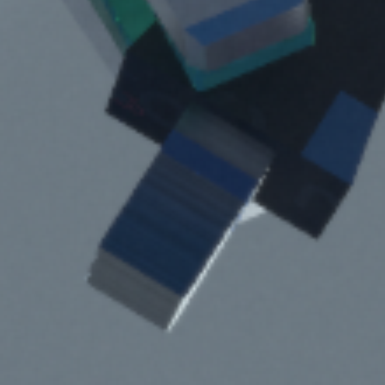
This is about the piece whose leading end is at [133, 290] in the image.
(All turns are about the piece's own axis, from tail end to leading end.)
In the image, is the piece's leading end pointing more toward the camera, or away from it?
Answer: Toward

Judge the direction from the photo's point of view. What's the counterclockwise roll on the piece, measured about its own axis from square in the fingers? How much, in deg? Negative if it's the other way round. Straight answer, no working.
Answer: -19

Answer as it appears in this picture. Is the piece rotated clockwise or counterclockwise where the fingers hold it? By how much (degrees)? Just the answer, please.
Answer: Clockwise, 19°

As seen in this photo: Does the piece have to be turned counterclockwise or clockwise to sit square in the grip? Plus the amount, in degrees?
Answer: Counterclockwise, 19°
